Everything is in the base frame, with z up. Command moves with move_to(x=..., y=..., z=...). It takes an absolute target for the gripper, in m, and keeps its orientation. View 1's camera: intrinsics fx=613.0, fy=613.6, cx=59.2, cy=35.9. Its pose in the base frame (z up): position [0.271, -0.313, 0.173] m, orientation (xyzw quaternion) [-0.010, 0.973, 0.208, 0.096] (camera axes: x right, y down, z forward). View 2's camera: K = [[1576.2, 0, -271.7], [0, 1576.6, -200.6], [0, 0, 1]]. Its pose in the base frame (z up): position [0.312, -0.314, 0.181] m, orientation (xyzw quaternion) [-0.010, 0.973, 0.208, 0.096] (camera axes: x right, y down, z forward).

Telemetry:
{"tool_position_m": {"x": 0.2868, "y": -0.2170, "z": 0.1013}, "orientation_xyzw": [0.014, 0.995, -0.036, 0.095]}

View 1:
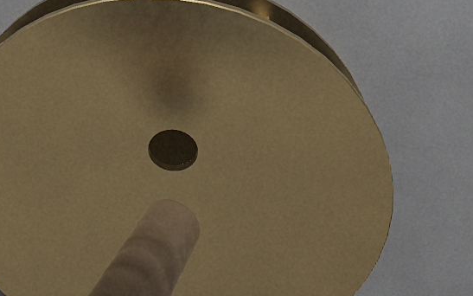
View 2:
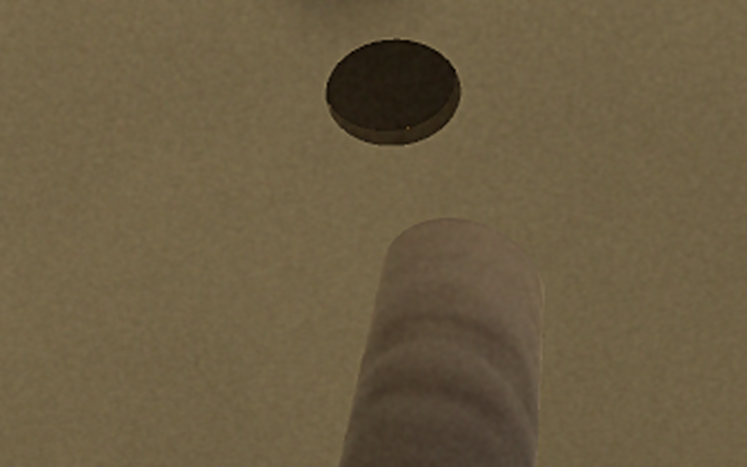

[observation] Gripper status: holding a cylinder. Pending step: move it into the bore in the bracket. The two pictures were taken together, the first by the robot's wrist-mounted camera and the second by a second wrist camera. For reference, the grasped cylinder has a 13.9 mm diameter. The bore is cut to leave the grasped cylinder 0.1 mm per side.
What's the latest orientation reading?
[0.014, 0.995, -0.036, 0.095]
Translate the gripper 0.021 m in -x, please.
move_to(x=0.2658, y=-0.2170, z=0.1013)
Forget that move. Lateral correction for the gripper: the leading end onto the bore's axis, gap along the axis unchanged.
move_to(x=0.2875, y=-0.2171, z=0.1013)
